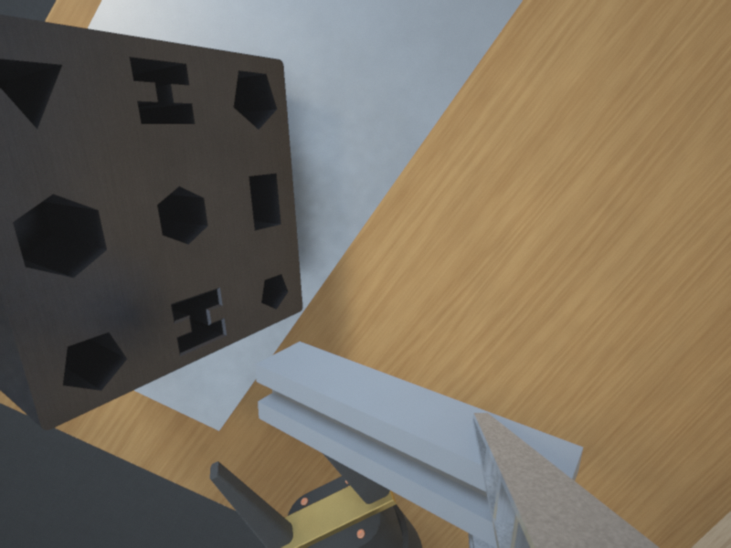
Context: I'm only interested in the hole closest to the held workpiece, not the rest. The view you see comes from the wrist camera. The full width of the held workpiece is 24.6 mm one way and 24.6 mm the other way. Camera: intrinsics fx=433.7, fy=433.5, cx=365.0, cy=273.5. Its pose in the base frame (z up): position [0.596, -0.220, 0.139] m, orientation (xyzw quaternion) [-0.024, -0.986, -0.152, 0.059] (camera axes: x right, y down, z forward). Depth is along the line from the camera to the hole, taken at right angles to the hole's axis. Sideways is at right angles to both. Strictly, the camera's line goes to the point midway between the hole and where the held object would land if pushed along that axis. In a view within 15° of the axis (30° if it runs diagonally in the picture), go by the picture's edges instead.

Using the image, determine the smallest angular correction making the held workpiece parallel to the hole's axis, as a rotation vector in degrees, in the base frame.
[1, 0, 1]
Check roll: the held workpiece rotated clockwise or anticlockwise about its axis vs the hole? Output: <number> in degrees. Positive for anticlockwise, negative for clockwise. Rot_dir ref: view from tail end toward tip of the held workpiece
-1.8
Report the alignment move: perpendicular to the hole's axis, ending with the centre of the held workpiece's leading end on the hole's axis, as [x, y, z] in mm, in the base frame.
[-2.2, -11.6, -2.4]
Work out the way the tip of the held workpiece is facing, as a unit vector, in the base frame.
[0.73, -0.03, -0.68]
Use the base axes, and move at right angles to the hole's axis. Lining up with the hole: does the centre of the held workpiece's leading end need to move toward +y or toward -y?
-y
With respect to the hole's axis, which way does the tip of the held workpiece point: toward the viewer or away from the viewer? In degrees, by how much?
toward, 1.2°
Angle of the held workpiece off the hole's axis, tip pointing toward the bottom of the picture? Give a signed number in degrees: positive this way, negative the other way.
-1.5
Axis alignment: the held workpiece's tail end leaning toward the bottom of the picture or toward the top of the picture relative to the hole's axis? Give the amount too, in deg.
down, 1.5°
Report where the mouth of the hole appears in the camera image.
(200, 320)
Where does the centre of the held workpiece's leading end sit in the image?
(280, 378)
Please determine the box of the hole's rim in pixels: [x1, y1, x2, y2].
[173, 291, 224, 351]
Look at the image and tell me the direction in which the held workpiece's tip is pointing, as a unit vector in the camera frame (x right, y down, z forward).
[-0.81, -0.19, 0.55]
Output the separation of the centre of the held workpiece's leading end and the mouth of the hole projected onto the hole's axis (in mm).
57.8 mm
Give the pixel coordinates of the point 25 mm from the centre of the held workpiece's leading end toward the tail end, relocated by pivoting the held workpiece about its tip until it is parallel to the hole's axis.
(325, 397)
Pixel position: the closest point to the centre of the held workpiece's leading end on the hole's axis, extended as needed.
(283, 350)
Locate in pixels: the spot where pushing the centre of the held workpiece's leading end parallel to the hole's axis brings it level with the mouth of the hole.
(198, 344)
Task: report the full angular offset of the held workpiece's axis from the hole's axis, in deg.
1.9°
